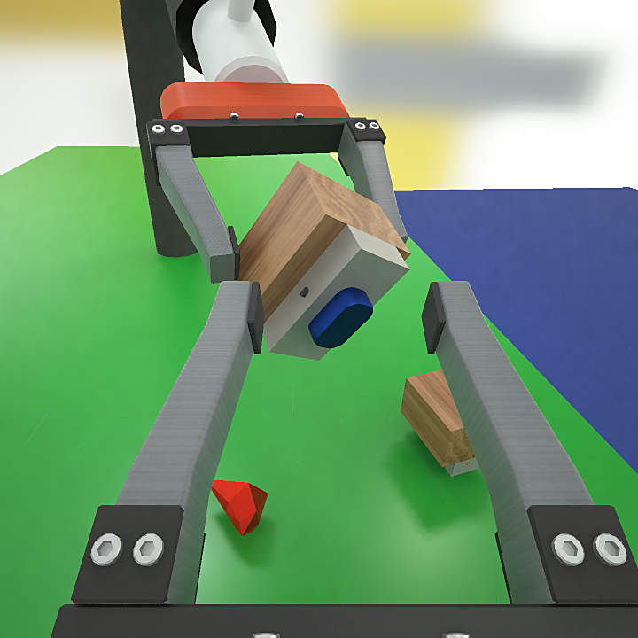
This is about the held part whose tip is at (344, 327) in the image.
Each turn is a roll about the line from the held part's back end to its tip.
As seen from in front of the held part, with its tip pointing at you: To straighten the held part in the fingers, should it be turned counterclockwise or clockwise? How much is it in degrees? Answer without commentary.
Counterclockwise, 30 degrees

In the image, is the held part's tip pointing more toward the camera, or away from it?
Toward
